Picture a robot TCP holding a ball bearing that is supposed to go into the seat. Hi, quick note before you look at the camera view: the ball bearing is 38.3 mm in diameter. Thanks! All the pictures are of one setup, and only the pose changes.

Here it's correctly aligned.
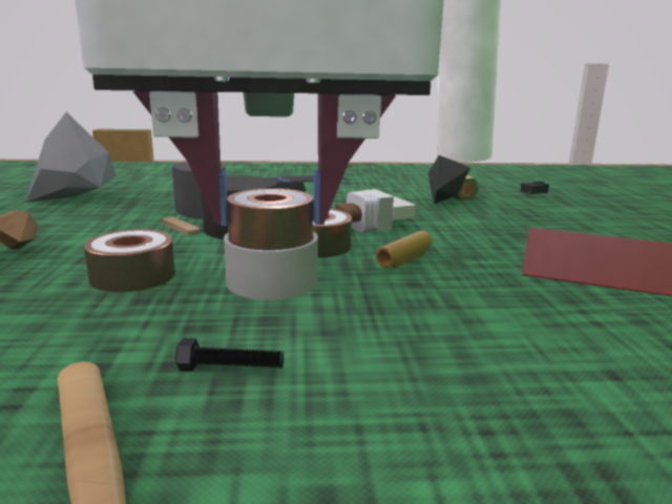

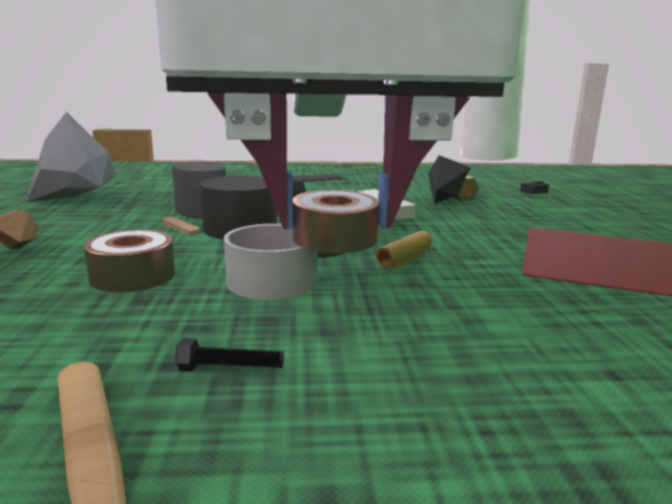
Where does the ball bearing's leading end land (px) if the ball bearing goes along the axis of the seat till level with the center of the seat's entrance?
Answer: [335, 239]

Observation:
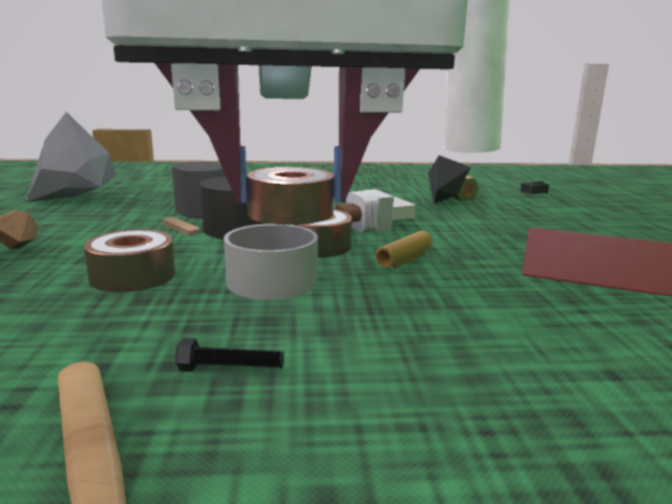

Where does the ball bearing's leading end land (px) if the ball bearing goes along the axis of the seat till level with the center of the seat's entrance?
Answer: [291, 236]

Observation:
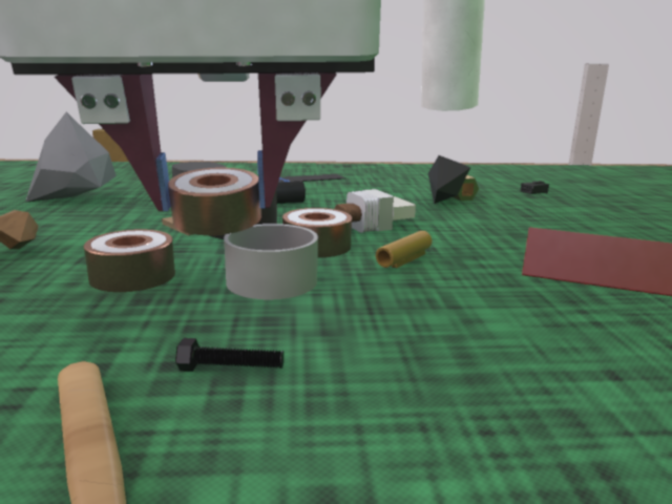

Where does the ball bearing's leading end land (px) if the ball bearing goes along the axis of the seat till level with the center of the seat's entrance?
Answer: [218, 237]

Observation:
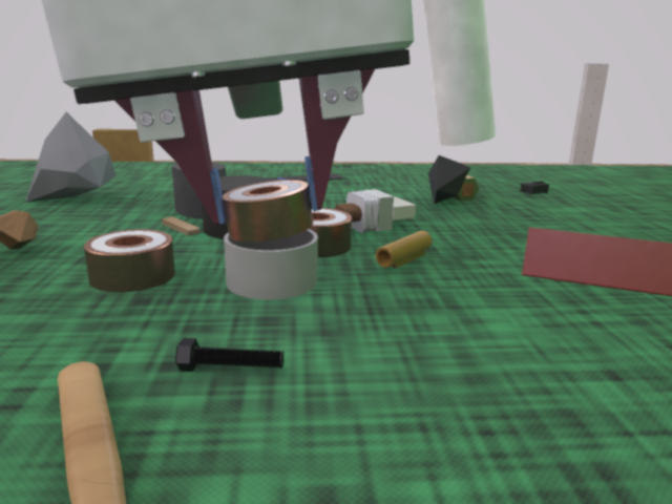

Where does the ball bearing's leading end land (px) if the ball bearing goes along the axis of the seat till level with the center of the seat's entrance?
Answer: [271, 236]

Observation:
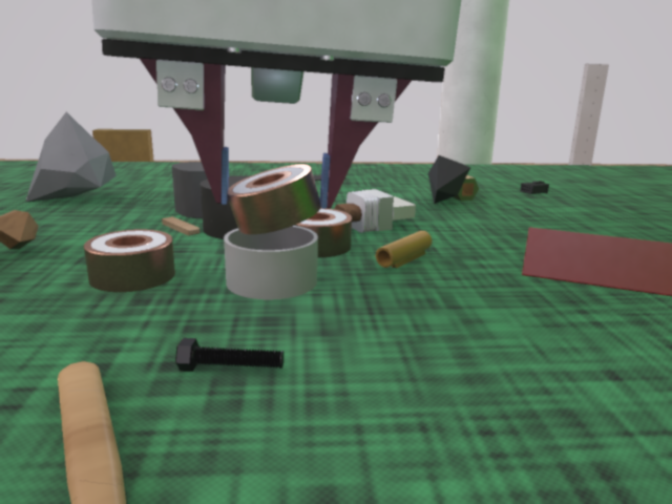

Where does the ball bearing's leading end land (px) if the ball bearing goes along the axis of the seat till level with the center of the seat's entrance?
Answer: [280, 237]

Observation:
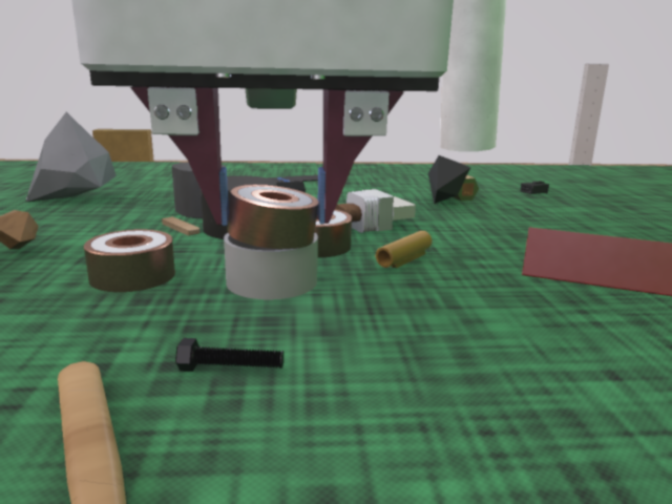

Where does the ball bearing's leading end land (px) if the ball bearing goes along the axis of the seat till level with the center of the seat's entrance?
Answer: [271, 239]

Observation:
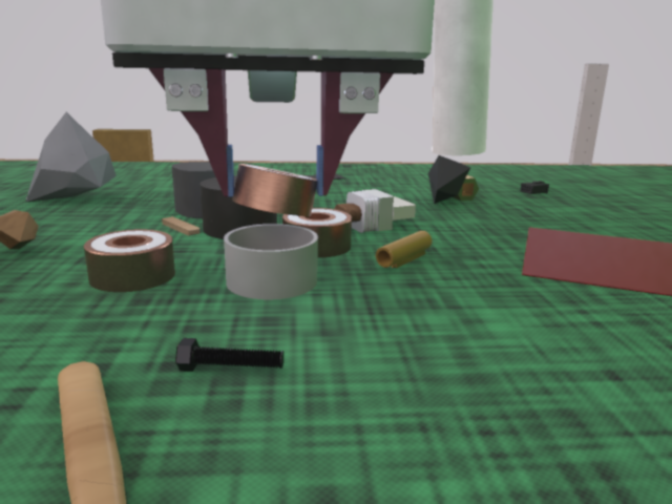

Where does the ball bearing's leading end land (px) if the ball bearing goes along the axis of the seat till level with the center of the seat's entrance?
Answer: [272, 225]
